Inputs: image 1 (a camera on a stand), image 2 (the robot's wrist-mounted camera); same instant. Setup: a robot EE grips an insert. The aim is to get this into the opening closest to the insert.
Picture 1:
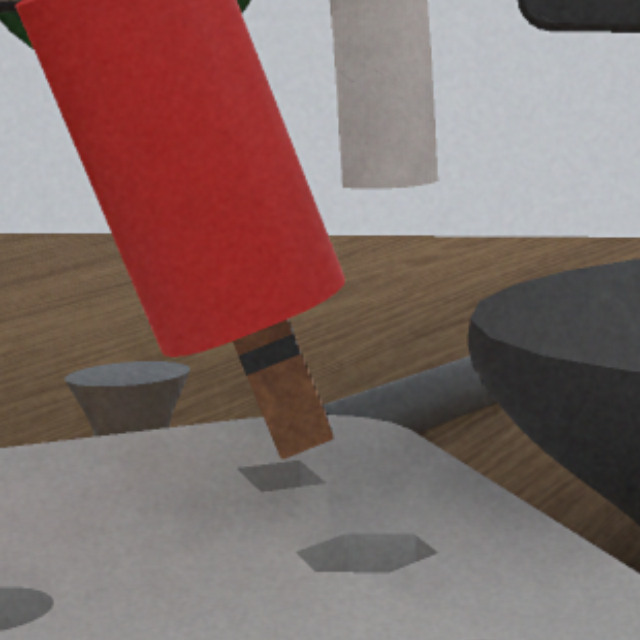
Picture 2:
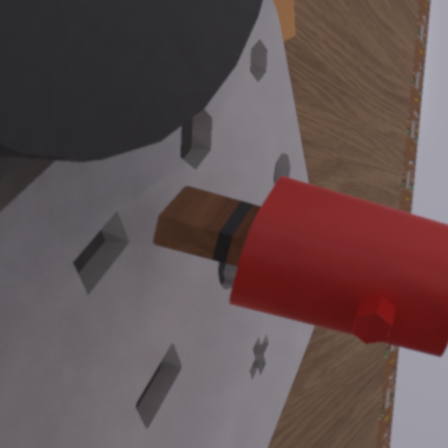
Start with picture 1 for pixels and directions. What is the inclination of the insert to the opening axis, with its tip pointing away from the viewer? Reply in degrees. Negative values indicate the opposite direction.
6
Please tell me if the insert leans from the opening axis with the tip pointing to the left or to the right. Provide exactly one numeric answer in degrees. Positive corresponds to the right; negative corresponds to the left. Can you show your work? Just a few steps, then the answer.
Tip at (304, 435)
30 mm back along its center line: (202, 183)
If it were straight, that would be at (289, 162)
The difference has a component of 87.7 px to the left
At about 9.45 px/mm, that's 87.7 / 9.45 = 9.3 mm
Its tail end leans asin(9.3 / 30) = 18° that way, so its tip points to the right
Answer: 18
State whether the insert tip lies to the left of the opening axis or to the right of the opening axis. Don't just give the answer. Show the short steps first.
Tip at (304, 435), opening at (280, 475)
Gap along the axis ≈ 6.5 mm
Pushed straight in, it lands at (307, 493)
Its miss has a component of 25.6 px to the right
Scale that way ≈ 8.97 px/mm
Offset = 25.6 / 8.97 = 2.9 mm
Answer: right
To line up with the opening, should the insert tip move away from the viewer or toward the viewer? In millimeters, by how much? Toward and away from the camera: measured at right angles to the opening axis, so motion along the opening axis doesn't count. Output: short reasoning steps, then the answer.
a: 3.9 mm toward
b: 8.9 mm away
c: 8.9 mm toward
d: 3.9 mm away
Picture 1: tip at (304, 435), opening at (280, 475)
Picture 2: tip at (169, 213), opening at (103, 251)
Let g be the gap along the axis, d the offset away from picture 1's camera, and s the offset to the right in picture 1
s ≈ 2.9 mm
In picture 1 it looks 4.1 mm out along the axis: 0.97 g + 0.25 d = 4.1
In picture 2 it looks 8.6 mm out along the axis: 0.85 g - 0.44 d - 0.29 s = 8.6
Solving: g = 6.5 mm, d = -8.9 mm
Answer: b
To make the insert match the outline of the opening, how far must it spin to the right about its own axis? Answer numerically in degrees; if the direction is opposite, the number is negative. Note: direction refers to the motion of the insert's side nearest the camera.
11
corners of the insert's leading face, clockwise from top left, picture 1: (276, 431), (324, 412), (333, 439), (282, 460)
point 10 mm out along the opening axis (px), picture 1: (275, 389)
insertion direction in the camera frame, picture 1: [0.05, 0.99, 0.11]
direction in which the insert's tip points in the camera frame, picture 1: [0.34, 0.91, 0.22]
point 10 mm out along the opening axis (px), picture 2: (162, 254)
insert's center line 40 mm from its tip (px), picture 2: (386, 272)
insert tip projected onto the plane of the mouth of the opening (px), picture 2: (132, 211)
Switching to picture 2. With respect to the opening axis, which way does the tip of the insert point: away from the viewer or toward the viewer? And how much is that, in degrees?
toward, 14°
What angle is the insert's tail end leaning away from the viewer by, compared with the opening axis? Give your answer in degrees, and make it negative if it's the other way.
14
